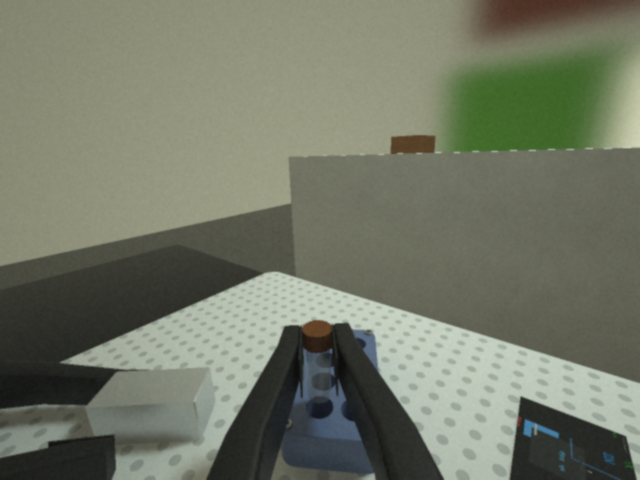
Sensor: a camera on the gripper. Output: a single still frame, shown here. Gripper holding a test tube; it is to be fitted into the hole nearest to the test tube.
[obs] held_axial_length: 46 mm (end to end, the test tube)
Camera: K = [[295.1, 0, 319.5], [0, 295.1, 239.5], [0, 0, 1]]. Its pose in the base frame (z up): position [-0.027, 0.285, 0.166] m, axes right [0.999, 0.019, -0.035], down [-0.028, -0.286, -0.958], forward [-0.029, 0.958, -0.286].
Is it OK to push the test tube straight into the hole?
Yes. It's lined up and straight, so push it straight in.
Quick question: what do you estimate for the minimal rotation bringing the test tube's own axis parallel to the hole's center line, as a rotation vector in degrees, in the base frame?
[1, 0, 0]
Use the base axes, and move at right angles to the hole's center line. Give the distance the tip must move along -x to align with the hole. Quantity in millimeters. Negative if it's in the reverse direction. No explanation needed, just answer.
0.3
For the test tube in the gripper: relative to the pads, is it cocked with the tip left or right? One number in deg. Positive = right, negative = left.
0
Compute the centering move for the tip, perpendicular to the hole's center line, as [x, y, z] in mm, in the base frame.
[-0.3, -0.7, 0.0]
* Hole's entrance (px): (319, 406)
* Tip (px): (319, 394)
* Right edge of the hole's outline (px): (333, 406)
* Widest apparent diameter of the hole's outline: 28 px
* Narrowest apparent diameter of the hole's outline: 23 px
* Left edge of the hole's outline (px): (305, 407)
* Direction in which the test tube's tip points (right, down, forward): [0.03, 0.96, 0.28]
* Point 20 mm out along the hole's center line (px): (318, 380)
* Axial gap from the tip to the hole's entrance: 8.4 mm
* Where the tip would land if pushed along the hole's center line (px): (320, 405)
